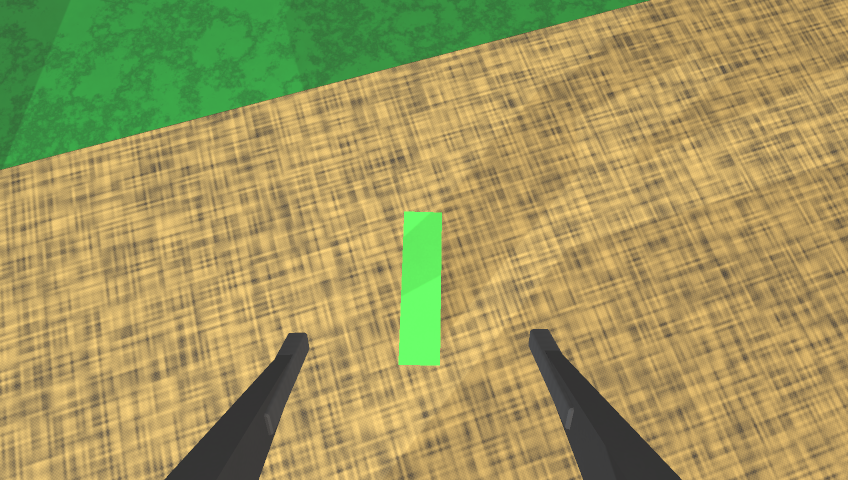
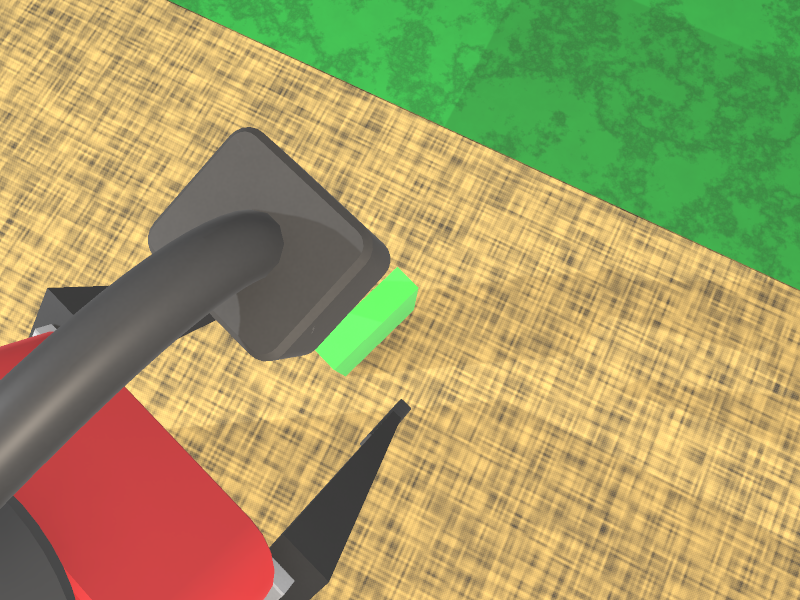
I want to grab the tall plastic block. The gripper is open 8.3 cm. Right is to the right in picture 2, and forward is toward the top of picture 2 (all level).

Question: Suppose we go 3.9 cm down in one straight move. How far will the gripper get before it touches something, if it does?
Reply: All the way
